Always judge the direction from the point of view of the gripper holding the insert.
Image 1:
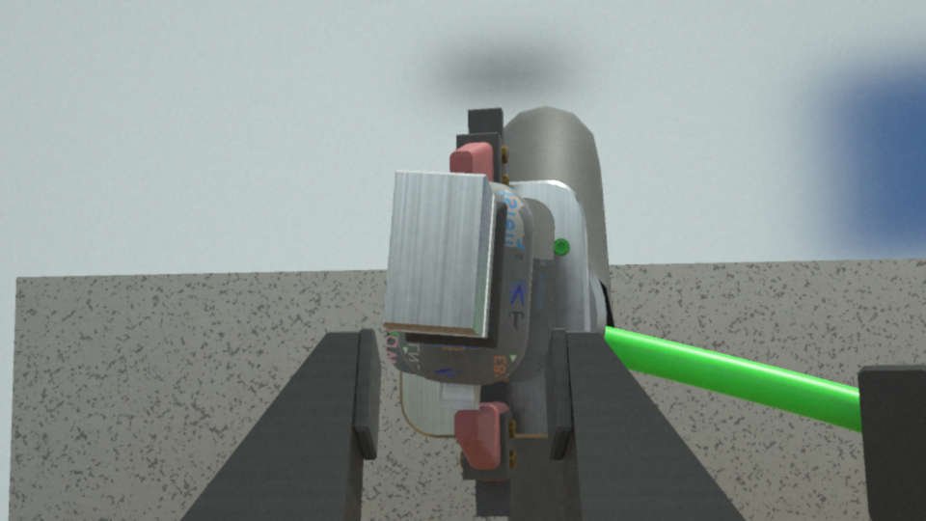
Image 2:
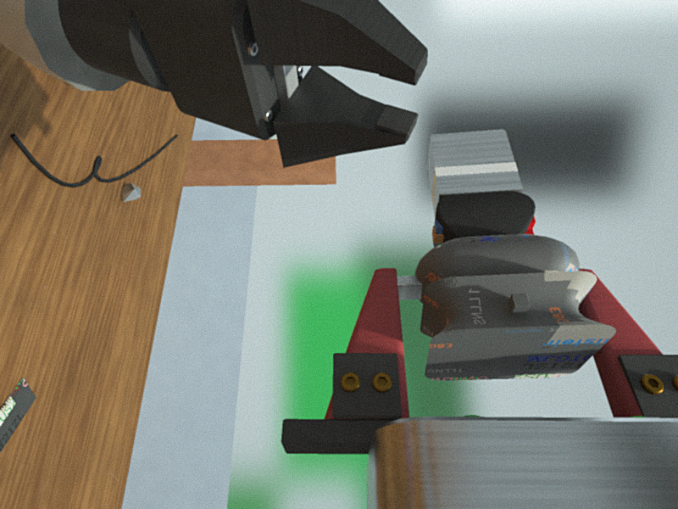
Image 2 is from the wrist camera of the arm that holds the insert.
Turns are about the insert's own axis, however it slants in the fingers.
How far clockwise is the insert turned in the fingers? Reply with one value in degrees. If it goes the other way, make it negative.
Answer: -5

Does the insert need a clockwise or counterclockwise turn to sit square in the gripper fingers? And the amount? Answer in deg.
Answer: 5° clockwise
